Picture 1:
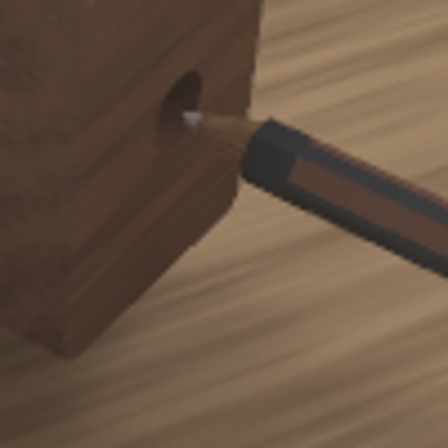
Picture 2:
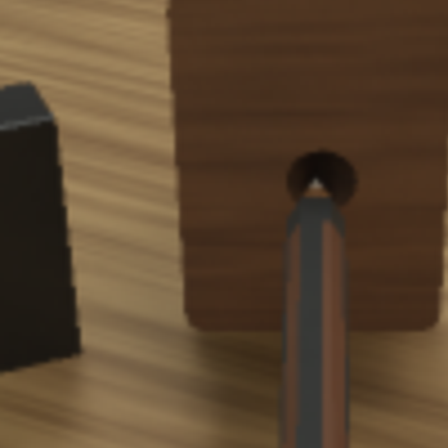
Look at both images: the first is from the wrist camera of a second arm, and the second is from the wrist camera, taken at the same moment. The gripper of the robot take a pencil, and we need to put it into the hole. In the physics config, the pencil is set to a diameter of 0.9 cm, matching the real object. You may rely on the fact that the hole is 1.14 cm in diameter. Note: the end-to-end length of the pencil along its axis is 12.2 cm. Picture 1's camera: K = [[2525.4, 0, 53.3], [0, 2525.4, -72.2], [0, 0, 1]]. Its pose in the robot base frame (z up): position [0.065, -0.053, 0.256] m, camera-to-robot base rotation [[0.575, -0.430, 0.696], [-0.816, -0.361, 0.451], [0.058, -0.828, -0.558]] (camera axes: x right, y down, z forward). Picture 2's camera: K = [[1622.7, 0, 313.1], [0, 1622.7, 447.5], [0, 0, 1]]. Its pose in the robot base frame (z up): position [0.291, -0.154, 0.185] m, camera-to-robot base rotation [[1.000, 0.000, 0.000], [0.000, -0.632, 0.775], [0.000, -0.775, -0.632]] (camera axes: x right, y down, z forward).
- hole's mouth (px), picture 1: [177, 110]
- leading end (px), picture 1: [183, 114]
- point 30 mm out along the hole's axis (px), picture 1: [380, 205]
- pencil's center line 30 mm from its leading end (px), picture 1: [386, 210]
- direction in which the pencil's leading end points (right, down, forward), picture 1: [-0.81, -0.36, 0.45]
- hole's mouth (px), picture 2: [321, 182]
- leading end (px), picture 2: [315, 183]
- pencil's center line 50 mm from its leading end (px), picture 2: [315, 371]
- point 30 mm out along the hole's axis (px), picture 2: [322, 286]
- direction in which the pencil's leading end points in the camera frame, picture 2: [0.00, -0.63, 0.77]
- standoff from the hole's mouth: 1.4 mm
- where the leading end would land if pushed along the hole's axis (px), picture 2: [315, 178]
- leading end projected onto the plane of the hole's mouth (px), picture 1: [174, 110]
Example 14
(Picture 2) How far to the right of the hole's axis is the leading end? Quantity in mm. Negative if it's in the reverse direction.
-1.0
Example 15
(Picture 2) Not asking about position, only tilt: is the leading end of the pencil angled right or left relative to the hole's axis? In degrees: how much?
0°
